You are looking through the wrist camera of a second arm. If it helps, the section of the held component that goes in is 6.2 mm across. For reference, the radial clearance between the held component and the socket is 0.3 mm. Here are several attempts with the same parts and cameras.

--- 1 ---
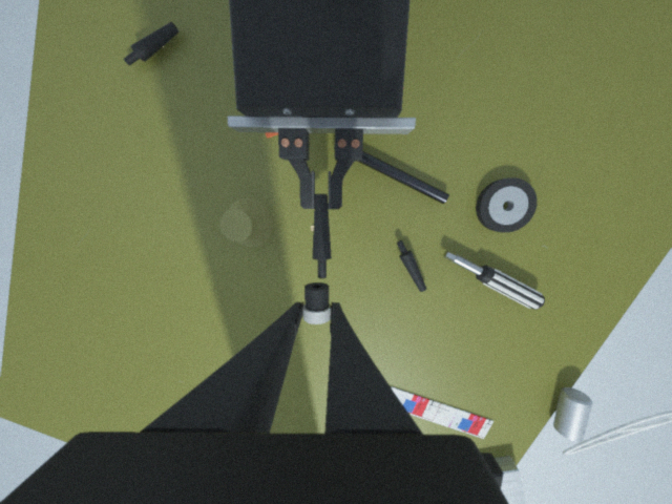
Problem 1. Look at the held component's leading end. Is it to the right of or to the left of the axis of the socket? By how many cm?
0.40 cm right

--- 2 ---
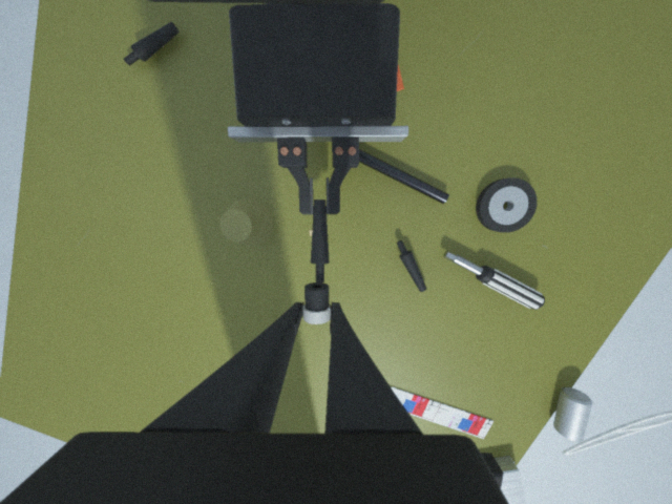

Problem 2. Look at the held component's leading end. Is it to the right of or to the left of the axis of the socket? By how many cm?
0.23 cm right

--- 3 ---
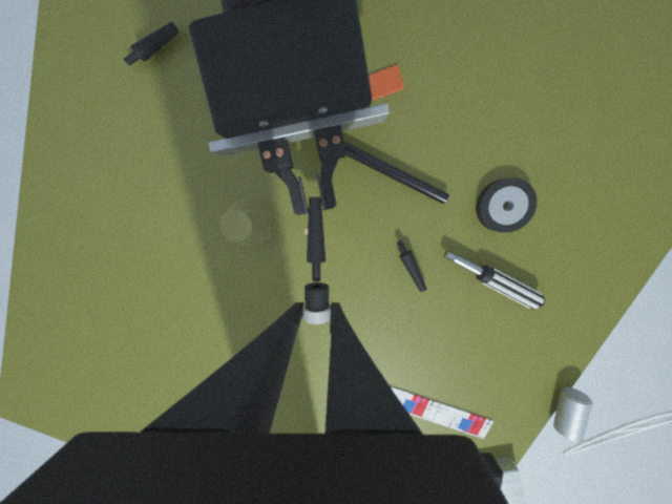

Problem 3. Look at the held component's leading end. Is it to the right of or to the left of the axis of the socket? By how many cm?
0.00 cm

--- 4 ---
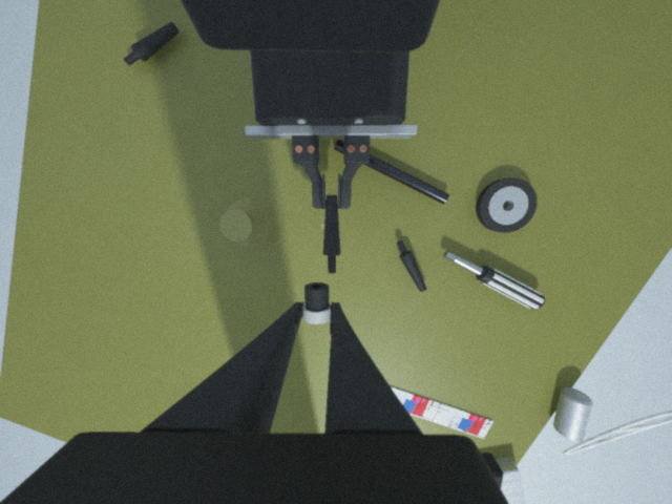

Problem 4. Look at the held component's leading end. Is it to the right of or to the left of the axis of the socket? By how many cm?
1.13 cm right

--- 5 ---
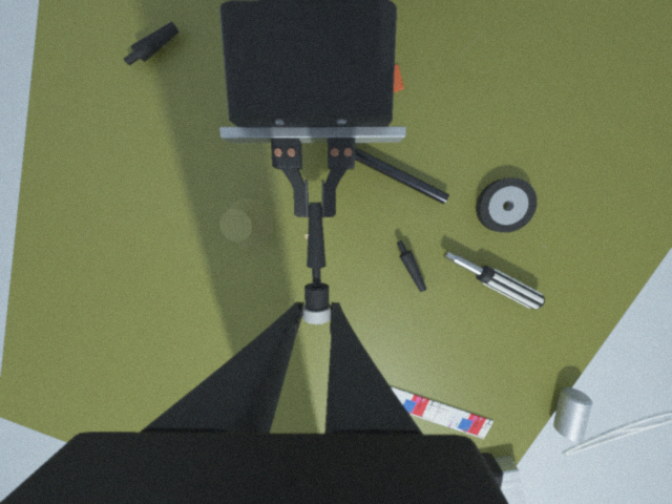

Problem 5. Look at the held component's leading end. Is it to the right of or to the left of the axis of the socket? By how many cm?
0.00 cm

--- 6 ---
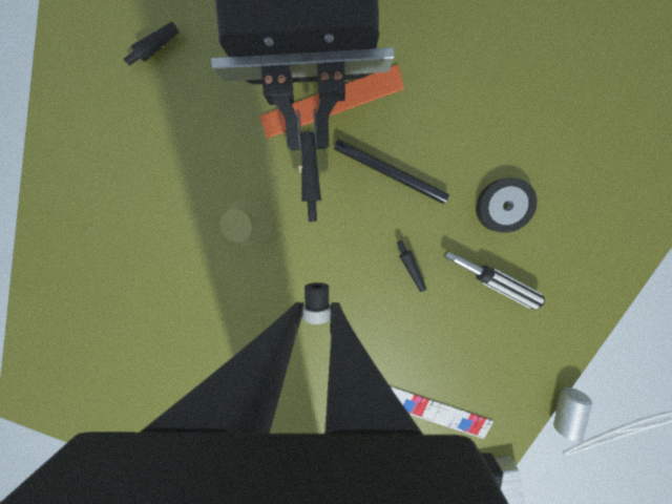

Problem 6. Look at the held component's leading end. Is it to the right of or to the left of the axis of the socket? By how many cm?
0.19 cm left

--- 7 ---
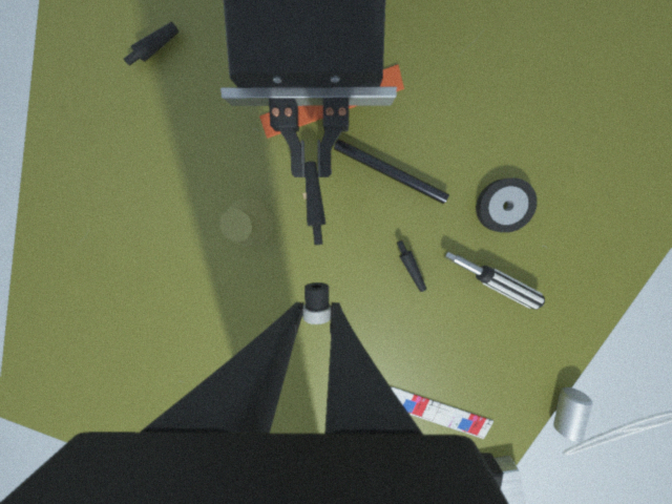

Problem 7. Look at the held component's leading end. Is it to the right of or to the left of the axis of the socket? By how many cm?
0.19 cm right
